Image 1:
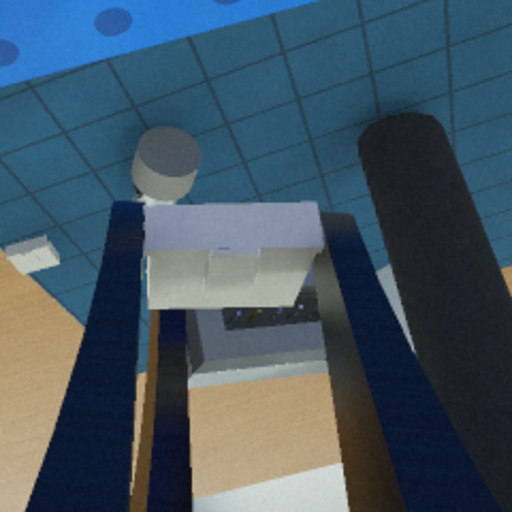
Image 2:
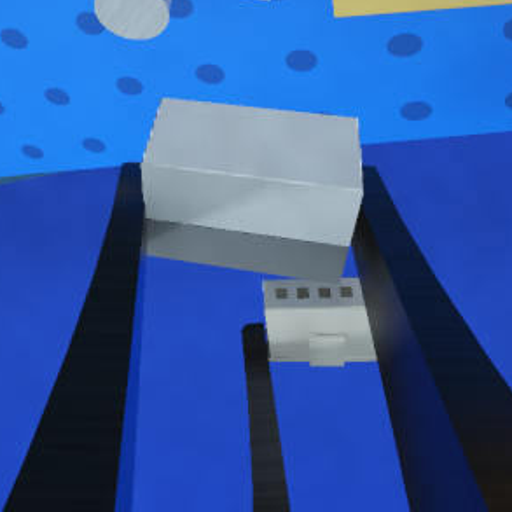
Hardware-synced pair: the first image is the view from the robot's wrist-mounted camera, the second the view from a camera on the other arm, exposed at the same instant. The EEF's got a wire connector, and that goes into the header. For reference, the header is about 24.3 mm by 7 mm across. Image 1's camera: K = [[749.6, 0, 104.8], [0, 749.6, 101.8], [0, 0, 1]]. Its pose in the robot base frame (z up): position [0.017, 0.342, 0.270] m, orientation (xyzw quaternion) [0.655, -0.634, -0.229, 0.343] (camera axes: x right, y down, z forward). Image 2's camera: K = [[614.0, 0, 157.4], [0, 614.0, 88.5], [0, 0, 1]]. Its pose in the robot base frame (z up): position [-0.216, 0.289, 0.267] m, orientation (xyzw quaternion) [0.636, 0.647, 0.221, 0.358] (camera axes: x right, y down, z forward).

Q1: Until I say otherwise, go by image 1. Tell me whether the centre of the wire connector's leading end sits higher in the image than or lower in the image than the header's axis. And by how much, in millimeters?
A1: Lower, 2.3 mm
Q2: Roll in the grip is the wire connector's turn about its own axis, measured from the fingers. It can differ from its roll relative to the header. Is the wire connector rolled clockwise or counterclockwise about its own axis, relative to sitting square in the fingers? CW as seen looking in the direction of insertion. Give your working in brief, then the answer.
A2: Across its leading end, its midline runs from (147, 290) to (289, 287)
Square in the fingers, that would run from (147, 285) to (289, 293)
So it's rolled about 5° counterclockwise
Final answer: Counterclockwise
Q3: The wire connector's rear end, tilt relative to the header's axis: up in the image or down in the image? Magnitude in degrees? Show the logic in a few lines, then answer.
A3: Leading end at (218, 289)
20 mm back along its center line: (230, 235)
If it were straight, that would be at (250, 245)
The difference has a component of 9.1 px up in the image
At about 6.41 px/mm, that's 9.1 / 6.41 = 1.4 mm
Its rear end leans asin(1.4 / 20) = 4° that way, so its leading end points down in the image
Final answer: Up, 4°
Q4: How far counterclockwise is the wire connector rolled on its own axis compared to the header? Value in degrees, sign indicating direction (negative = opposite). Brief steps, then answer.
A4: Across its leading end, its midline runs from (147, 290) to (289, 287)
Matched to the header, that would run from (148, 299) to (287, 279)
So it's rolled about 7° clockwise
Final answer: -7
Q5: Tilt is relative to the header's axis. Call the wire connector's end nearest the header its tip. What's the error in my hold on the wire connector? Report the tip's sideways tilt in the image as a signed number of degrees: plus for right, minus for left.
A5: 8°
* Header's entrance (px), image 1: (283, 306)
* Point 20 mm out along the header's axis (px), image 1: (320, 269)
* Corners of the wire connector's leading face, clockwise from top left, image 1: (146, 272), (286, 269), (292, 307), (148, 309)
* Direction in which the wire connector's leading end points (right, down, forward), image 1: [0.03, 0.60, 0.80]
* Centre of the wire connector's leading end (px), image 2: (324, 292)
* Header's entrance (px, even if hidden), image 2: (245, 231)
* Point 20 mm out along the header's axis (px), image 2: (239, 292)
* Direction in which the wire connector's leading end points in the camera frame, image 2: [-0.18, -0.73, -0.66]
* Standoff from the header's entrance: 15.0 mm
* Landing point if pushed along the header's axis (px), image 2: (335, 245)
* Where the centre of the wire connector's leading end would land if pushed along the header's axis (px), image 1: (198, 315)
